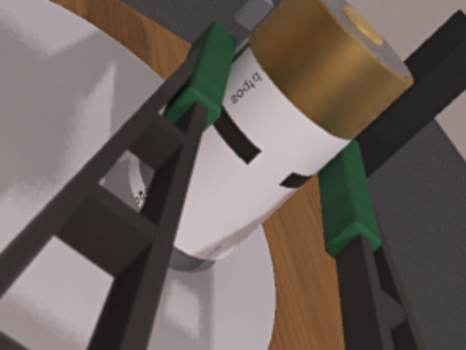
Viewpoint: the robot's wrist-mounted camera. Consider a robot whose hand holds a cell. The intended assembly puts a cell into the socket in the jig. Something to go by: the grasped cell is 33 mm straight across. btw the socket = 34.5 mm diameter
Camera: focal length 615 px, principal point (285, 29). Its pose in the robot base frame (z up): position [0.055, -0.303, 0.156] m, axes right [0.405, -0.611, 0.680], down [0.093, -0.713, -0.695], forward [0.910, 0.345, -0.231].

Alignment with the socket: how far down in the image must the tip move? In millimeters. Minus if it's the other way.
-2
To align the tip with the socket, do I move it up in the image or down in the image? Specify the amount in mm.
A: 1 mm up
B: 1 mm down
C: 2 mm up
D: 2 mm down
C
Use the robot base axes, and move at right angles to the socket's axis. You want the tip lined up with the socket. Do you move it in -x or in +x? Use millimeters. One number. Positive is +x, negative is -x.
+6
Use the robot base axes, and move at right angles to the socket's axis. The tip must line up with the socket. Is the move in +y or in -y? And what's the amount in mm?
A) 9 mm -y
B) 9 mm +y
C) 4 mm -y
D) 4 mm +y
D
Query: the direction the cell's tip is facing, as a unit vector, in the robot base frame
[0.00, 0.00, -1.00]
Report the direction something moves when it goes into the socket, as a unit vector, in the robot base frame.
[0.00, 0.00, -1.00]
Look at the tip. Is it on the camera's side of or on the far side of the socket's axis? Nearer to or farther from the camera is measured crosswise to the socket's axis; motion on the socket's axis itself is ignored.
Camera's side
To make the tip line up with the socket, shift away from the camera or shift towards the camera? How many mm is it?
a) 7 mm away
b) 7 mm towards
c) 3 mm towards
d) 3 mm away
a
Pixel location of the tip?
(183, 201)
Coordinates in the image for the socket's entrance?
(164, 207)
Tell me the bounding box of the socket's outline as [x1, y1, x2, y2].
[108, 154, 215, 265]
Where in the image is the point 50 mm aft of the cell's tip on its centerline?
(326, 61)
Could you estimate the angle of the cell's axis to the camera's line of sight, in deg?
59.2 degrees
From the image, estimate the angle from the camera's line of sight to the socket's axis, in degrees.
57.7 degrees
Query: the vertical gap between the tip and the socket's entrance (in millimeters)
9 mm
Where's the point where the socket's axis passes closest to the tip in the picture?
(187, 184)
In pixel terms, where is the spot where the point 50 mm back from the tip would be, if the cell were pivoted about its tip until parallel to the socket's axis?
(326, 61)
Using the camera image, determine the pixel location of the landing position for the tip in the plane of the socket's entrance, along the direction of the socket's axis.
(159, 225)
